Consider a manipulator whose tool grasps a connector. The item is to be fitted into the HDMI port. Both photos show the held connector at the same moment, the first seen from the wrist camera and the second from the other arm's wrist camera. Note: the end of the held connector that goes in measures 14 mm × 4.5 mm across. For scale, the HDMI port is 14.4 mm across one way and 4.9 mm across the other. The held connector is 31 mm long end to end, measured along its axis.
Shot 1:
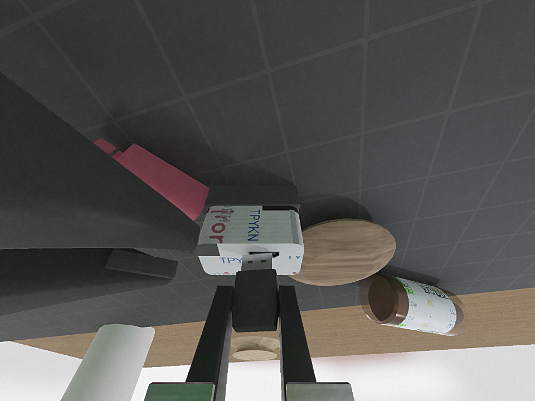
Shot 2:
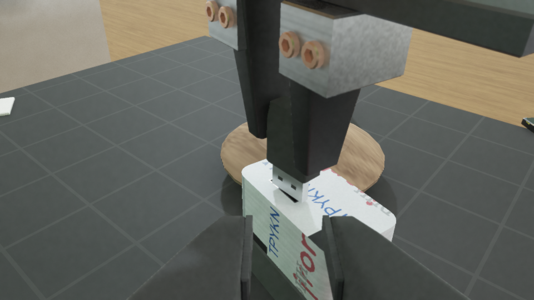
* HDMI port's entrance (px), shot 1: x=264, y=254
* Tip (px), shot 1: x=257, y=256
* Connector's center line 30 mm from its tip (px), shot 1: x=255, y=326
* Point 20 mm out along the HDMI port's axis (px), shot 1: x=263, y=296
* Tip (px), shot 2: x=291, y=190
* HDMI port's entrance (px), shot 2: x=287, y=188
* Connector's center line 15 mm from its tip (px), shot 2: x=293, y=152
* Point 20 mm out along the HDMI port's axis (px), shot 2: x=290, y=137
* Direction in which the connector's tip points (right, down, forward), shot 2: [-0.01, 0.85, 0.52]
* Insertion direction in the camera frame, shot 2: [-0.01, 0.85, 0.52]
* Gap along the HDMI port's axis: 1.4 mm
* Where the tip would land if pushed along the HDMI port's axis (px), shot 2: x=291, y=193
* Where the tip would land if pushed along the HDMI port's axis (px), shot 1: x=257, y=253
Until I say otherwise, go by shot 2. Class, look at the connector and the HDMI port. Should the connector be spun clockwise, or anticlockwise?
clockwise
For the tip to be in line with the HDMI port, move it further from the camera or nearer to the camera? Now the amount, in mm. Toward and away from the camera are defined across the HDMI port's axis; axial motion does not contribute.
Further, 2.9 mm
